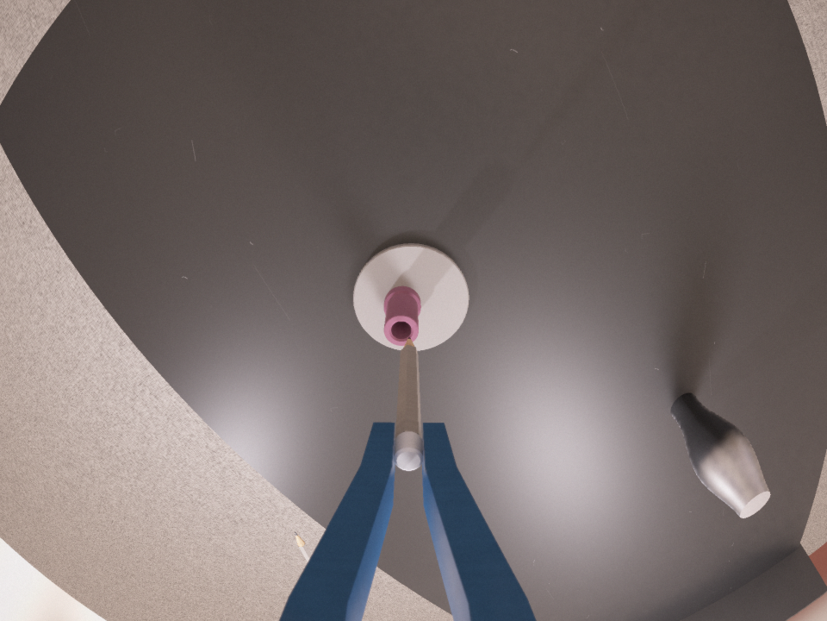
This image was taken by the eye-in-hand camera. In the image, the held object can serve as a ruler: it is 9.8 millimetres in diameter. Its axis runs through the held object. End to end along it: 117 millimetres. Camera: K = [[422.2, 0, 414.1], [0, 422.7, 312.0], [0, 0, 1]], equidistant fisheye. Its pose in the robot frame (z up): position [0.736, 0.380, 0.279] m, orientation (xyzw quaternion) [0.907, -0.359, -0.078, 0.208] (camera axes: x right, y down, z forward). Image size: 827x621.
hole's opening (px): (401, 331)
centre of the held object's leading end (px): (409, 337)
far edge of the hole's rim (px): (401, 340)
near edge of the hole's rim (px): (401, 321)
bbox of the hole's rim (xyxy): [391, 322, 411, 339]
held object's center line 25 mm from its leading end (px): (409, 354)
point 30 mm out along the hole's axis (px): (400, 358)
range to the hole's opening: 24.7 cm
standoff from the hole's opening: 3.1 mm
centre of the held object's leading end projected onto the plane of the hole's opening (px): (409, 335)
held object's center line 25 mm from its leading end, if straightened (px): (409, 360)
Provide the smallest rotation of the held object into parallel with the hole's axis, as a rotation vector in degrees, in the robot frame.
[6, -6, 0]
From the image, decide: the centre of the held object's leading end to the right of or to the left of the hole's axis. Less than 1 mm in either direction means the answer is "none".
right
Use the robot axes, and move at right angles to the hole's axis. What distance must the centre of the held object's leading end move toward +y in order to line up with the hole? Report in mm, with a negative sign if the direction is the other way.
5.3
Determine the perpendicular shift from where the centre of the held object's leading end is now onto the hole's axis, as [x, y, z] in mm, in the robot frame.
[-1.7, 5.3, 0.0]
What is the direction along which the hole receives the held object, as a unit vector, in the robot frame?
[0.00, 0.00, -1.00]
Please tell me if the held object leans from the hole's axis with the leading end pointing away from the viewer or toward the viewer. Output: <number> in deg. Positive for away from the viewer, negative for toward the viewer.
8
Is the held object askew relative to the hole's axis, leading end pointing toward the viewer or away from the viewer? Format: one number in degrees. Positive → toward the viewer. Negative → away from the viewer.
-8
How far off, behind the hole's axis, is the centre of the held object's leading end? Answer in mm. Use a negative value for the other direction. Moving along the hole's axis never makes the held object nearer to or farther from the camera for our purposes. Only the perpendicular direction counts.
2.5
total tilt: 8 deg
